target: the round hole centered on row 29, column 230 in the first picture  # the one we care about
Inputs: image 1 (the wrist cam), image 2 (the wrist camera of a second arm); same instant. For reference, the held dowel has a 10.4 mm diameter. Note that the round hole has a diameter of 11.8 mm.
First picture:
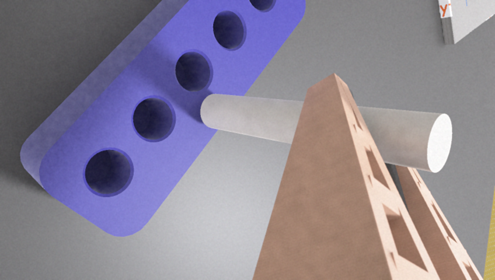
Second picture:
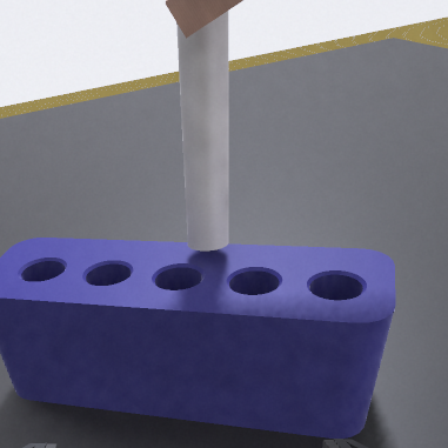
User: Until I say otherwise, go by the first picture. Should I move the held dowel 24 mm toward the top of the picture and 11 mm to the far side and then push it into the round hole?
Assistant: No. Tilt the held dowel's rear end 4.3° toward the top of the picture and 4.3° to the near side, pivoting on its tip. Then make that move, and push it straight in.

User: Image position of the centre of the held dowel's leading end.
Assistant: (214, 111)

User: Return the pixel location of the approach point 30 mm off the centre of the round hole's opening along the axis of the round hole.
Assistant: (298, 11)

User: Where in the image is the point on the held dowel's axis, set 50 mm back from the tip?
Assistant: (363, 132)

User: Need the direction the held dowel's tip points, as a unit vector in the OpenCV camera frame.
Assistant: [-0.67, -0.14, 0.73]

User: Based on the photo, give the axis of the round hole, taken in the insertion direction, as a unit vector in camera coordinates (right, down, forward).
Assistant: [-0.61, -0.09, 0.79]

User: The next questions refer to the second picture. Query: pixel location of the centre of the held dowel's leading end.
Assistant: (208, 243)

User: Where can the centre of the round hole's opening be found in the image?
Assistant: (107, 272)

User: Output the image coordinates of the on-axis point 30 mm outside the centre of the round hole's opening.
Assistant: (82, 141)

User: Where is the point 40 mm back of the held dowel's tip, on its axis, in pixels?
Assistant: (203, 43)

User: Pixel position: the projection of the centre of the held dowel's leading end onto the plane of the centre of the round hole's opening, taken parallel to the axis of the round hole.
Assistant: (208, 254)

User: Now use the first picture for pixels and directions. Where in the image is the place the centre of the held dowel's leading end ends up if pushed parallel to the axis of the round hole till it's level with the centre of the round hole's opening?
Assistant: (209, 110)

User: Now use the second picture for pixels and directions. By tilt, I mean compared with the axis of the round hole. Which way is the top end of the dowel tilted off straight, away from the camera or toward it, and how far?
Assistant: Away from the camera, 5.9 degrees

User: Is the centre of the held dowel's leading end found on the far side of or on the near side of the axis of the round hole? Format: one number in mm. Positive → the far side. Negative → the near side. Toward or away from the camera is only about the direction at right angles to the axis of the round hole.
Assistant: 3

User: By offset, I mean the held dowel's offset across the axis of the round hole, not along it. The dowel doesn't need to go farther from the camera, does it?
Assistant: No, it doesn't.
